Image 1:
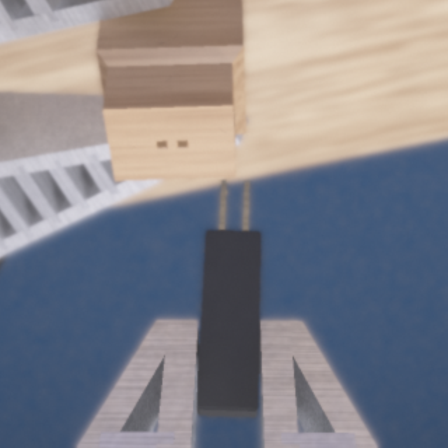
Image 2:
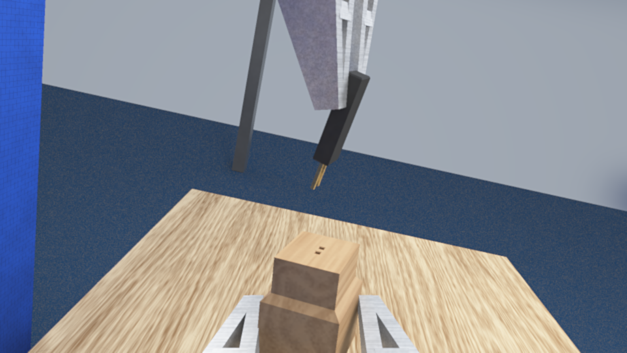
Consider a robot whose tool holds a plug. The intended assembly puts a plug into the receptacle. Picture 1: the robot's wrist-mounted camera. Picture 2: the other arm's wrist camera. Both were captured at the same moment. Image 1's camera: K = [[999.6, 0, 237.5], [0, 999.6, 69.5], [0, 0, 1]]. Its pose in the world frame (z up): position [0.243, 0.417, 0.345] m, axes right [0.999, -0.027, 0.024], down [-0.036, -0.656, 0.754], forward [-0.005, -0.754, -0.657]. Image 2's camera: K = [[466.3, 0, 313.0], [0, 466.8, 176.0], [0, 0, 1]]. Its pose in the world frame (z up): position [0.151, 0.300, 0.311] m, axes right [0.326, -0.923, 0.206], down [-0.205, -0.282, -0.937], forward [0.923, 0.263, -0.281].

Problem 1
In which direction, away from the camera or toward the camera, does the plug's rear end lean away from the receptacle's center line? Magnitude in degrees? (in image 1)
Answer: 16° away
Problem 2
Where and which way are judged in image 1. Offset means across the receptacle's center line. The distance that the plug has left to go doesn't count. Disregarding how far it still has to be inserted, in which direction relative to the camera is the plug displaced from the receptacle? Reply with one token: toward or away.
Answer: toward
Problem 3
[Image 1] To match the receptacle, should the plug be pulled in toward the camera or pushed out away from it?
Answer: Pushed out
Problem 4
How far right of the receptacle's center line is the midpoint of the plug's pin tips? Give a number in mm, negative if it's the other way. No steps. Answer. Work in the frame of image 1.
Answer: 7.5
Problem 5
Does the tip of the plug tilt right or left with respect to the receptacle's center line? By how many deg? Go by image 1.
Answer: 2° right
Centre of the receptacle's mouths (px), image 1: (171, 144)
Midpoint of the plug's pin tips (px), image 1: (235, 180)
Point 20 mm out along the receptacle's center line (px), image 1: (165, 281)
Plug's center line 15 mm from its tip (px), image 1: (230, 312)
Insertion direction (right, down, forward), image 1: [-0.01, -0.68, 0.73]
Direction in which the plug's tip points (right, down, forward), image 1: [0.03, -0.85, 0.52]
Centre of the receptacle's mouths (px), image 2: (319, 250)
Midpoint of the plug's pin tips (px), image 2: (314, 186)
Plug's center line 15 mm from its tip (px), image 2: (339, 122)
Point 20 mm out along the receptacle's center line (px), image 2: (331, 152)
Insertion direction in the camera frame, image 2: [-0.11, 0.96, 0.26]
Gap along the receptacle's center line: 10.3 mm
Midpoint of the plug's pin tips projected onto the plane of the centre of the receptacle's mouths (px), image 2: (309, 232)
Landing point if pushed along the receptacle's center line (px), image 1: (234, 114)
